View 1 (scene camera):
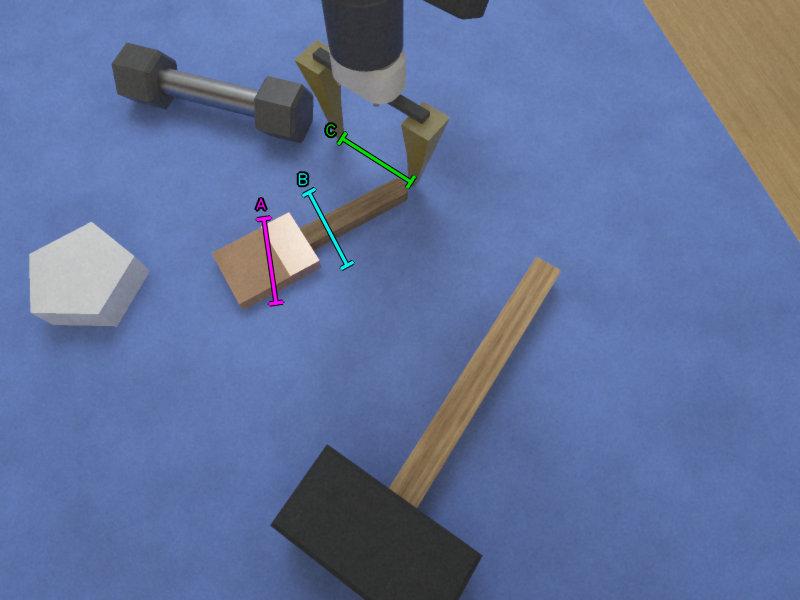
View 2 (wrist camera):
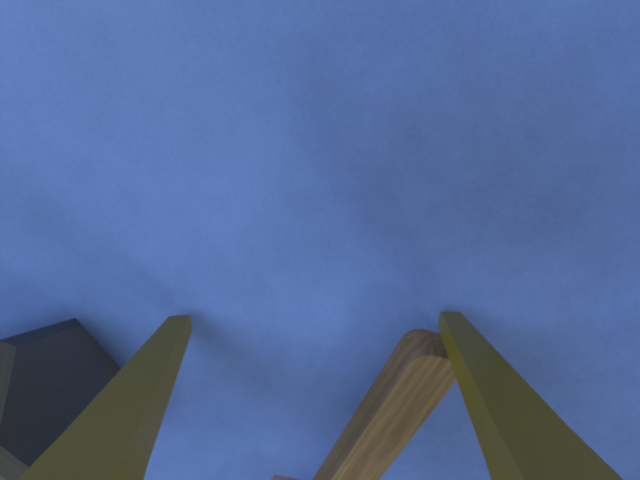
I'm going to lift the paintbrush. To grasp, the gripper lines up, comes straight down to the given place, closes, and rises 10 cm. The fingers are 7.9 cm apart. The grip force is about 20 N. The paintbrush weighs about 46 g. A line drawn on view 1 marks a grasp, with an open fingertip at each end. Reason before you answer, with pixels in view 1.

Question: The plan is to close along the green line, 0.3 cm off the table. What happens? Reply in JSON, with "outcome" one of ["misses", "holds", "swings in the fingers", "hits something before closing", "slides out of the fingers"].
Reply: Open fingertips: (342, 138) and (410, 181)
Way in: clear.
Between the pads: nothing. They close 0.4 cm to the side of it.
Answer: {"outcome": "misses"}
